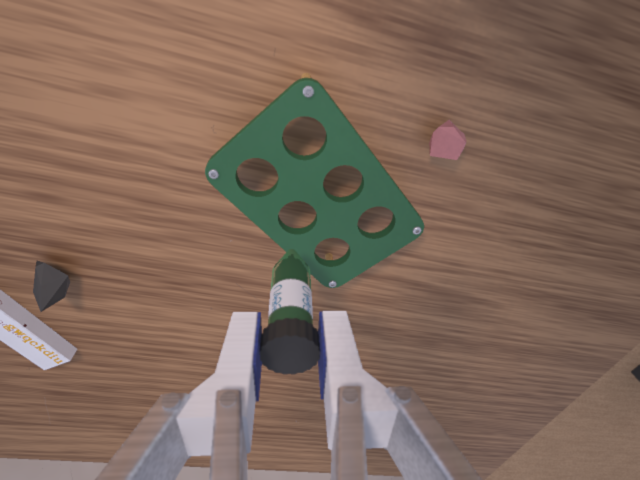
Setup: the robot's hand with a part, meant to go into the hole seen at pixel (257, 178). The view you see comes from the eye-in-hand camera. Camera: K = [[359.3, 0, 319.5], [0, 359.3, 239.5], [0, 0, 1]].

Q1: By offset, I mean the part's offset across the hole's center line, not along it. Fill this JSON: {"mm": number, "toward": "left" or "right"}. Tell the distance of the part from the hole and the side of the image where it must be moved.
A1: {"mm": 19.1, "toward": "left"}

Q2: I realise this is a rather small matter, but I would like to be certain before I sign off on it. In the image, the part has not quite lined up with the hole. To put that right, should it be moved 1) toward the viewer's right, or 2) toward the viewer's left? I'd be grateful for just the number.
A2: 2

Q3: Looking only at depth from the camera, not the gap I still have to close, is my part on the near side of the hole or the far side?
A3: It's on the far side.

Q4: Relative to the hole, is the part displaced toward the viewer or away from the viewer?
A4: Away from the viewer
